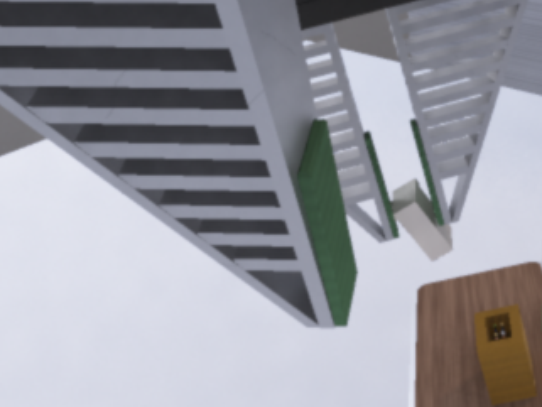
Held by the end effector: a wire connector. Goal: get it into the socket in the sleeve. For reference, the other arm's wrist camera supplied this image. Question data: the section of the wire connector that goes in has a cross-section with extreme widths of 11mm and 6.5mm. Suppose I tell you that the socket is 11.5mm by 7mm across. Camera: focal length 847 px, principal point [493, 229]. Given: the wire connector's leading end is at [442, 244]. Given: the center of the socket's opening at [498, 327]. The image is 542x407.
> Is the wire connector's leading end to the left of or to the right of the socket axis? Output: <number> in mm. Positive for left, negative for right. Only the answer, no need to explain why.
+9

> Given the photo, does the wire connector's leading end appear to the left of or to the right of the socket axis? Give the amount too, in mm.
Left, 9 mm

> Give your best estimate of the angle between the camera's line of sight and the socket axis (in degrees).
53°

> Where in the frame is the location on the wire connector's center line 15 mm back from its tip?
[409, 203]

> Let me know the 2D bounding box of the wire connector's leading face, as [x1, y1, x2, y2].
[431, 227, 453, 262]

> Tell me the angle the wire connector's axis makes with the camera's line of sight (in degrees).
62°

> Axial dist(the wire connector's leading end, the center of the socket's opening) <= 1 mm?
No

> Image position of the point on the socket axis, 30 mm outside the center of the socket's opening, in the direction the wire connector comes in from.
[474, 237]

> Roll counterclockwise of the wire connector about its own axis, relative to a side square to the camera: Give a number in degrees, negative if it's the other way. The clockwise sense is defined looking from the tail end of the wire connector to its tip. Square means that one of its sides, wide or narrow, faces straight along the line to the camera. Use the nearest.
-18

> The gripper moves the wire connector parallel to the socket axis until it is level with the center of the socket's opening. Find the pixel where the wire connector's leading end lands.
[467, 333]

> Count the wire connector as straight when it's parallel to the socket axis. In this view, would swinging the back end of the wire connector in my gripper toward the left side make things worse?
Yes

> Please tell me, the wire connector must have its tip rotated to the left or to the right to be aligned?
To the left.

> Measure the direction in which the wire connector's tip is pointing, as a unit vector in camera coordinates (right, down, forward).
[0.52, 0.70, 0.48]

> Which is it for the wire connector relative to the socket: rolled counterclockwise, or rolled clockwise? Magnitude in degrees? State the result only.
0°

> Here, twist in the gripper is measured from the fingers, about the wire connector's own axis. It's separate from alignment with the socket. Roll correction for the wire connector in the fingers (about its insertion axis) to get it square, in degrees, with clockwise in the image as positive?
-8°

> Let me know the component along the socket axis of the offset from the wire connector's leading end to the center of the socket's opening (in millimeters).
30 mm

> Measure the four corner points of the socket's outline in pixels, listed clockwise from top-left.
[484, 317], [508, 312], [512, 337], [487, 342]

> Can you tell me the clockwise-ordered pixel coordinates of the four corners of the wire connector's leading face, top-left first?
[431, 239], [451, 227], [453, 250], [432, 262]
